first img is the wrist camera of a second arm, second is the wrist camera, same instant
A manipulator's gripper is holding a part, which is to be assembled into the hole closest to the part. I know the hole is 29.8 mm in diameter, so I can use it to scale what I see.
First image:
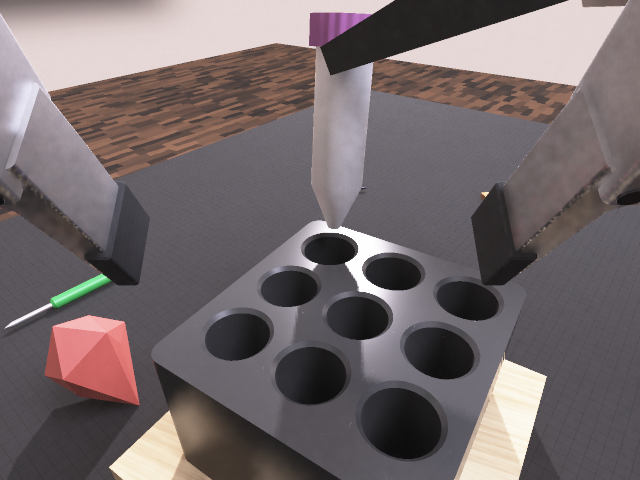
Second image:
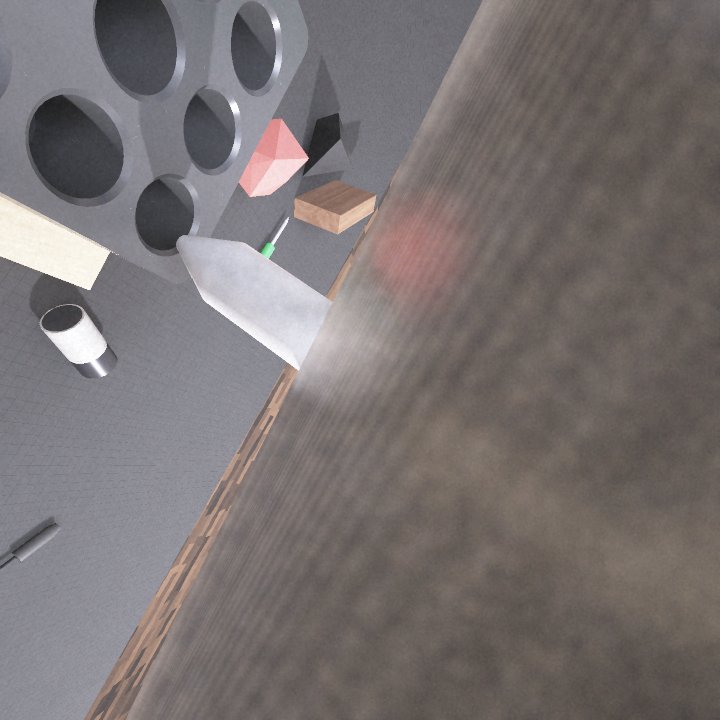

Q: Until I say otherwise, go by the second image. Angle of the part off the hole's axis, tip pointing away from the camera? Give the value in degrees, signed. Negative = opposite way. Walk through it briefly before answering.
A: Tip at (183, 242)
50 mm back along its center line: (274, 307)
If it were straight, that would be at (282, 288)
The difference has a component of 0.9 px further from the camera
At about 1.3 px/mm, that's 0.9 / 1.3 = 0.7 mm
Its back end leans asin(0.7 / 50) = 1° that way, so its tip points nearer to the camera
Final answer: -1
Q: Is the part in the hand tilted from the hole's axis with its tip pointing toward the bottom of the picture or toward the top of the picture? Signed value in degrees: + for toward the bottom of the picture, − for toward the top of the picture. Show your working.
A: Tip at (183, 242)
50 mm back along its center line: (274, 307)
If it were straight, that would be at (282, 288)
The difference has a component of 20.7 px toward the bottom of the picture
At about 2.6 px/mm, that's 20.7 / 2.6 = 8.0 mm
Its back end leans asin(8.0 / 50) = 9° that way, so its tip points toward the top of the picture
Final answer: -9
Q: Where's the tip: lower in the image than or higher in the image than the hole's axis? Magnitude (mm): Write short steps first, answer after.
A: Tip at (183, 242), hole at (170, 217)
Gap along the axis ≈ 10.0 mm
Pushed straight in, it lands at (165, 234)
Its miss has a component of 18.2 px toward the bottom of the picture
Scale that way ≈ 2.41 px/mm
Offset = 18.2 / 2.41 = 7.6 mm
Final answer: lower, 7.6 mm
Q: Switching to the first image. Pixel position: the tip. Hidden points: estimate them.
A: (333, 226)
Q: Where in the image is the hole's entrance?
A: (329, 247)
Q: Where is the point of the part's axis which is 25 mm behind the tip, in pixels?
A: (336, 185)
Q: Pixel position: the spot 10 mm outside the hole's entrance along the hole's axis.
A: (329, 233)
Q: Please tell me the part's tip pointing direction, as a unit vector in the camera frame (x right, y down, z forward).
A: [-0.04, 0.90, 0.44]
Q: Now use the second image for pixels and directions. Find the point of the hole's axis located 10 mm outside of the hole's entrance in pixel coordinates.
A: (188, 225)
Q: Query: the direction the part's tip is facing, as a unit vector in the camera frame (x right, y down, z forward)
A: [-0.80, -0.56, 0.21]
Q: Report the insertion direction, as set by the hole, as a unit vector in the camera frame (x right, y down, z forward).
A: [-0.87, -0.43, 0.24]
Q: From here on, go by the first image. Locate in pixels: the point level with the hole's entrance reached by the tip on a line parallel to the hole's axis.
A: (333, 241)
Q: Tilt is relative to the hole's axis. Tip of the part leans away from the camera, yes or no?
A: No
